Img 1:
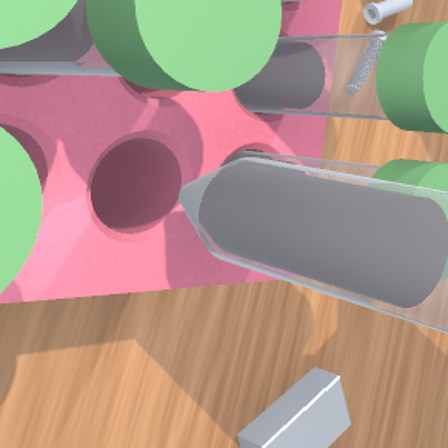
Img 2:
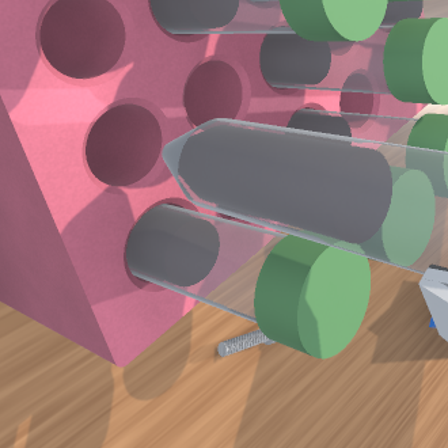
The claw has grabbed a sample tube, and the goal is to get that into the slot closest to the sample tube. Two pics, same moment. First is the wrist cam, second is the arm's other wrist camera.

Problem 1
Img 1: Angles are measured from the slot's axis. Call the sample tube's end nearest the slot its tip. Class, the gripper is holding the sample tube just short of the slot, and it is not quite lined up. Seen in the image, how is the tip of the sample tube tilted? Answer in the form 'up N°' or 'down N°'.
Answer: up 2.1°

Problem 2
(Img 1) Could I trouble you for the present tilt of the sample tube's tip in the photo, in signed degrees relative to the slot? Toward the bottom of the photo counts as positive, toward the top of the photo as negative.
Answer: -2.1°

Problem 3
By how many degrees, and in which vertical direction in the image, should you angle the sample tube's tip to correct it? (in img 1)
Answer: 2.1° down
